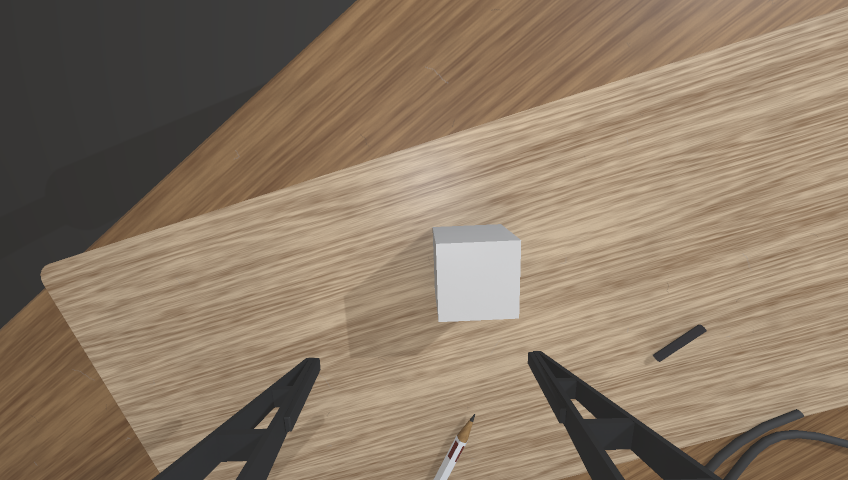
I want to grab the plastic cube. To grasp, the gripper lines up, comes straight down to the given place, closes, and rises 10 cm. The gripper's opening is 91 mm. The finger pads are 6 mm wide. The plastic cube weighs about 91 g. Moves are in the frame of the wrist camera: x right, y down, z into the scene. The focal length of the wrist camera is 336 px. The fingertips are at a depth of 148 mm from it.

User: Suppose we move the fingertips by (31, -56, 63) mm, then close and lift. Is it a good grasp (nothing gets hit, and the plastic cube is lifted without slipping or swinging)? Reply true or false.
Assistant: true
